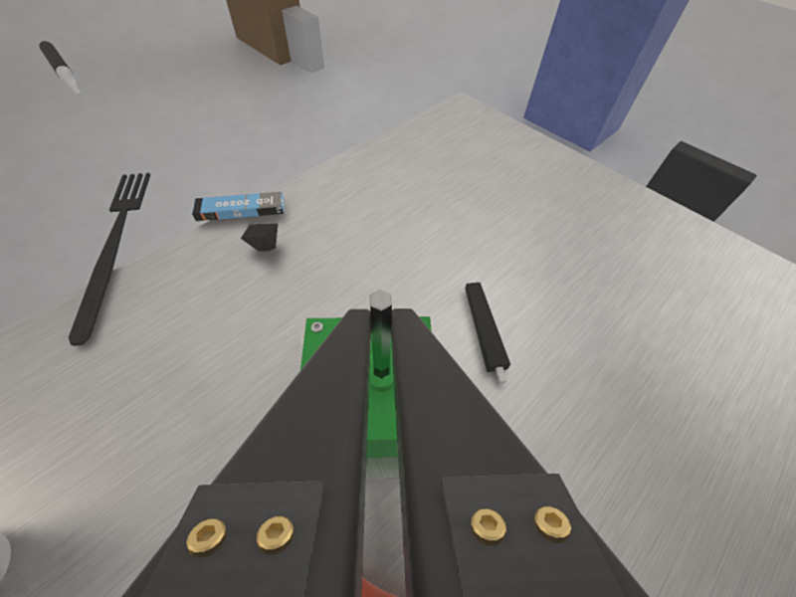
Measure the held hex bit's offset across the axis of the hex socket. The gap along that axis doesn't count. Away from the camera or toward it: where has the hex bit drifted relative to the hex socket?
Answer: Toward it
